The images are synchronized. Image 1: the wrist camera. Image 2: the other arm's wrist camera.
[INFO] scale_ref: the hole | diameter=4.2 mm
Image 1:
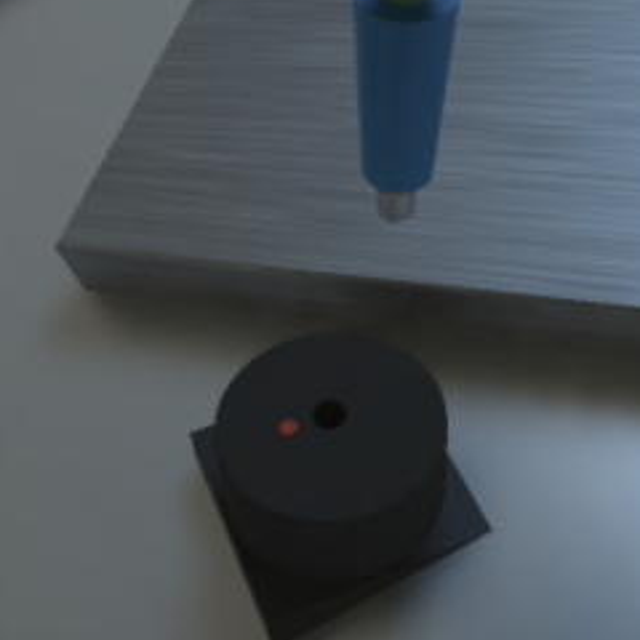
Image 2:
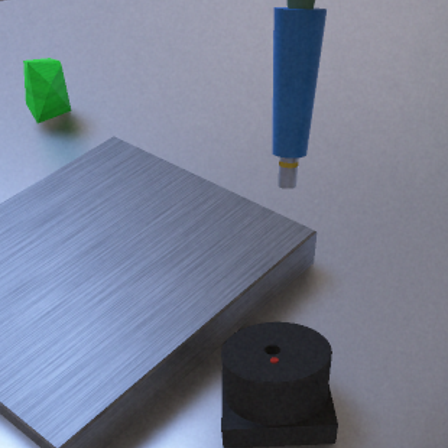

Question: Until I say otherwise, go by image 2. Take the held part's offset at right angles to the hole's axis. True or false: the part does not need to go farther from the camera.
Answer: True
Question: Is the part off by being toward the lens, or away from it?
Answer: Away from the lens, 7.7 mm.
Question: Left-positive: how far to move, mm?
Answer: 2.7 mm
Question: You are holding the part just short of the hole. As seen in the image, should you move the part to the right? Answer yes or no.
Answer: No
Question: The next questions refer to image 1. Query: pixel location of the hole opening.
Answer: (329, 414)
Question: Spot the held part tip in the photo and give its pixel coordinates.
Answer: (395, 208)
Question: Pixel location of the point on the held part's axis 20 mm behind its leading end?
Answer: (403, 47)
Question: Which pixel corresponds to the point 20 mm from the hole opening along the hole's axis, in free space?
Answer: (319, 302)
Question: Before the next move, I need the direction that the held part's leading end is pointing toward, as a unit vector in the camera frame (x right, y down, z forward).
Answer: [-0.03, 0.66, 0.75]
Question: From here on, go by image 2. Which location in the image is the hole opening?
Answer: (273, 349)
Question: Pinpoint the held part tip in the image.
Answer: (287, 186)
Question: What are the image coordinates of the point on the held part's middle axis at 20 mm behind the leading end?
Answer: (296, 56)
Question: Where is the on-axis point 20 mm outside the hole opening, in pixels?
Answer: (273, 268)
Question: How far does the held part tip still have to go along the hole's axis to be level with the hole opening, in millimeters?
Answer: 33.6 mm
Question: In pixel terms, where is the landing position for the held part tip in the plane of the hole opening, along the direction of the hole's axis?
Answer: (283, 333)
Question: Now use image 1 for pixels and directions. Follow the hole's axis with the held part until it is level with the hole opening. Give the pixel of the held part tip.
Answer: (398, 413)
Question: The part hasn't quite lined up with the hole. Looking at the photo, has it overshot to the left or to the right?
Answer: It has overshot to the right.
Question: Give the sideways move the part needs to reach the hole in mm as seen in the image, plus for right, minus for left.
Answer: -8.2 mm
